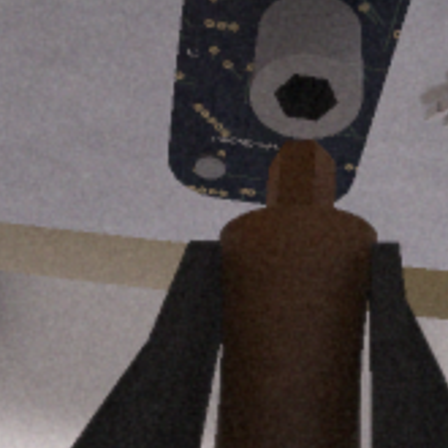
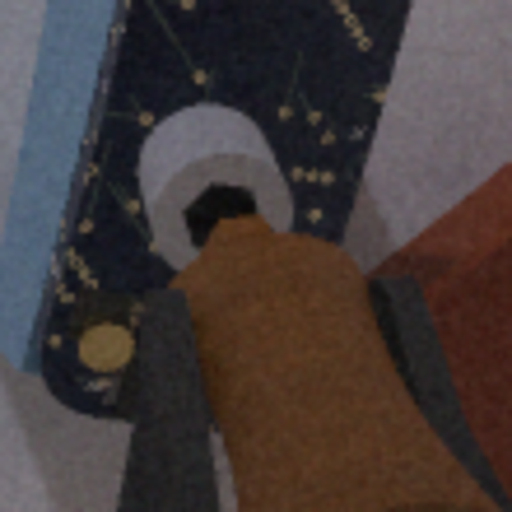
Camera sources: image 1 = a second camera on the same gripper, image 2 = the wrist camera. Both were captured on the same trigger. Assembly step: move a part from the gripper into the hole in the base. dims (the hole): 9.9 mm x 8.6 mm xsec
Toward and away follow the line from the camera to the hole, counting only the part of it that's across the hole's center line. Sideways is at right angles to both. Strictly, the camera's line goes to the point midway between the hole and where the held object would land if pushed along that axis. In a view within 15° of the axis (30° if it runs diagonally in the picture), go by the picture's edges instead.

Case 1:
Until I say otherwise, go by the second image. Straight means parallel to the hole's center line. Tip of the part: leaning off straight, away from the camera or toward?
Away

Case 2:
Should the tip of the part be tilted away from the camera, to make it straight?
No

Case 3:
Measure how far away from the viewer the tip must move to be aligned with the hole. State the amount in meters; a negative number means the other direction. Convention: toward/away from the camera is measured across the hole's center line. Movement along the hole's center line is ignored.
0.0015

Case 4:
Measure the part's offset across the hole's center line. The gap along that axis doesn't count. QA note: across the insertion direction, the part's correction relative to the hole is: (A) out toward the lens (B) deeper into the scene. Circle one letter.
B

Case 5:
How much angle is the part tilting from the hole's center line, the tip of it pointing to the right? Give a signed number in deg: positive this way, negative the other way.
-2

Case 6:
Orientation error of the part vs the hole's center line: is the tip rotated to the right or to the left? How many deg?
2° left

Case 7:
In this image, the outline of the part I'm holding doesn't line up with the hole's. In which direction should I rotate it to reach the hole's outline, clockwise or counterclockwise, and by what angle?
Clockwise, 16°.

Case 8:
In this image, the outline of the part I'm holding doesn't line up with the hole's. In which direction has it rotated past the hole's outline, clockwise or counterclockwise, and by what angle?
Counterclockwise, 16°.
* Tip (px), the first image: (303, 156)
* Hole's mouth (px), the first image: (305, 98)
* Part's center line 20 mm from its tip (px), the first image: (295, 272)
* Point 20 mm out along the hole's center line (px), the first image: (300, 196)
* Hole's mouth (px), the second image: (222, 218)
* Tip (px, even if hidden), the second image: (238, 245)
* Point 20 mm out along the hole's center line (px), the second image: (251, 296)
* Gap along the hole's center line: 0.0107 m
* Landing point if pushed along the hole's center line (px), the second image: (224, 205)
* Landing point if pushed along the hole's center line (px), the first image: (305, 106)
